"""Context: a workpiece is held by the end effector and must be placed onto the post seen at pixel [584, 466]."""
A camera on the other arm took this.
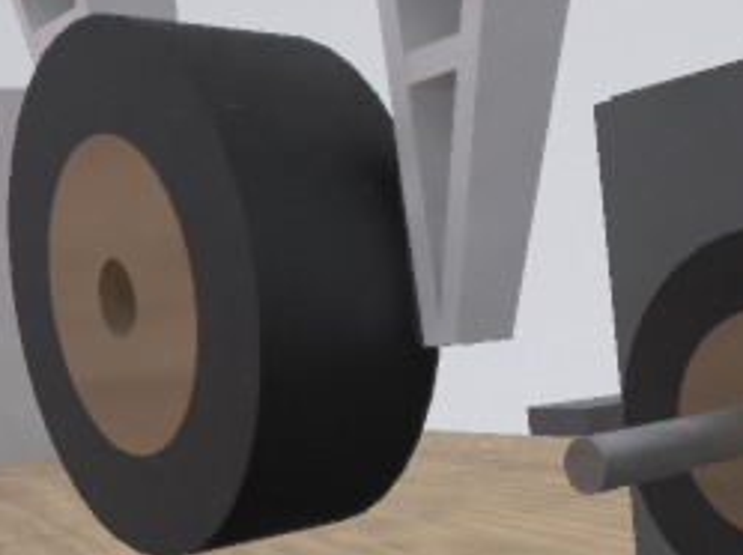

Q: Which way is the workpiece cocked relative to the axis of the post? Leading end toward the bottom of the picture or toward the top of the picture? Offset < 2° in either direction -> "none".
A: none
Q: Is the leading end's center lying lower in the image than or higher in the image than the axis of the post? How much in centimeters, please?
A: 2.1 cm higher
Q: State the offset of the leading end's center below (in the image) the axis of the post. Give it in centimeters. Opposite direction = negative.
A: -2.1
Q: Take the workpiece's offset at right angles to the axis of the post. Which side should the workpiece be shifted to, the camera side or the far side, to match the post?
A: The camera side, 19 mm.
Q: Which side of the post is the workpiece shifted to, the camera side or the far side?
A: The far side, 19 mm.
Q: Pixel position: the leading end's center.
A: (295, 289)
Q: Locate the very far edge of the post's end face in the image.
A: (564, 467)
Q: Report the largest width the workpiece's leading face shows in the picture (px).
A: 487
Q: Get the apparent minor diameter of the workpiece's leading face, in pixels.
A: 264
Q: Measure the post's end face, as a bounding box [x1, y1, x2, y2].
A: [564, 437, 606, 495]
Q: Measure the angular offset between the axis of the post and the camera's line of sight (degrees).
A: 45
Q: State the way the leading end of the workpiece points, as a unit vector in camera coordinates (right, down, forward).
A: [0.69, -0.17, 0.70]
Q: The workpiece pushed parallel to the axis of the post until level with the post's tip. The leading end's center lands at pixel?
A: (438, 281)
